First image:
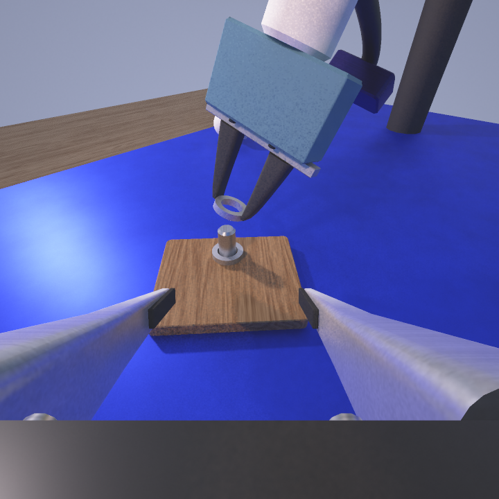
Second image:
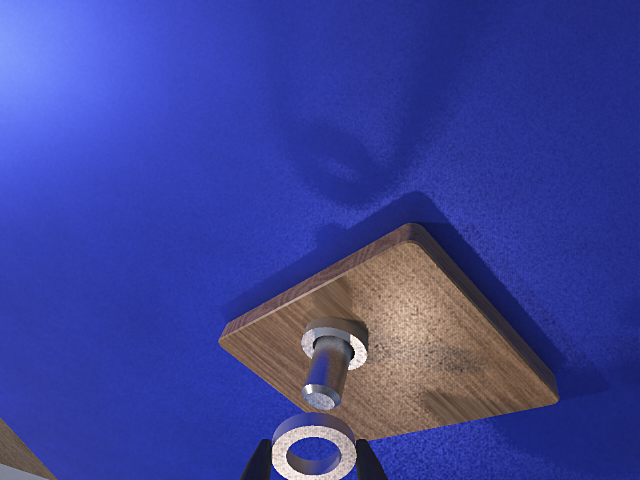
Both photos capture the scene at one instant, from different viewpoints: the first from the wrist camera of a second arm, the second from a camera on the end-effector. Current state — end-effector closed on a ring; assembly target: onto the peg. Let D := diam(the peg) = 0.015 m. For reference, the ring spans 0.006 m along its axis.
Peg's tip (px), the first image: x=226, y=228
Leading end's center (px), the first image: x=229, y=211
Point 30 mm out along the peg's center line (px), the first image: x=224, y=195
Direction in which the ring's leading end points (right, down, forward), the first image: [-0.36, 0.74, 0.57]
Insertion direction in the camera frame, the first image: [-0.01, 0.77, 0.64]
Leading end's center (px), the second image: x=313, y=441
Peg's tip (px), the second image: x=319, y=401
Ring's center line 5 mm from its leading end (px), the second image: x=313, y=455
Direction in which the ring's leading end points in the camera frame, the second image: [0.00, -0.41, 0.91]
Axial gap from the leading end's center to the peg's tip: 16 mm
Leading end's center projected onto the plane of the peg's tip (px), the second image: x=325, y=398
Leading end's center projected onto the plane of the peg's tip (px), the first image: x=230, y=227
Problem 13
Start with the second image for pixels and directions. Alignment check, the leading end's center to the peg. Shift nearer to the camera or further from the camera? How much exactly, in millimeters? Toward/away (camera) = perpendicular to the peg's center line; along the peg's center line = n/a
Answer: 3 mm further
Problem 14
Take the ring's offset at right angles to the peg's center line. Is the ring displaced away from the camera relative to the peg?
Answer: No
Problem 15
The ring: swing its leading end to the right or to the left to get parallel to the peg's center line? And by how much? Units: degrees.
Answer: 12° right
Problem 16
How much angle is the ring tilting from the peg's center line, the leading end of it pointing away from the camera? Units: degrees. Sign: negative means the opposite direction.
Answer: +17
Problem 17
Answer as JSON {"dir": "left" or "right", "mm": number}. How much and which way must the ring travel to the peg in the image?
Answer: {"dir": "left", "mm": 2}
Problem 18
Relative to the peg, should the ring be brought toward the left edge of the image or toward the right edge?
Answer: It should be brought toward the left edge.
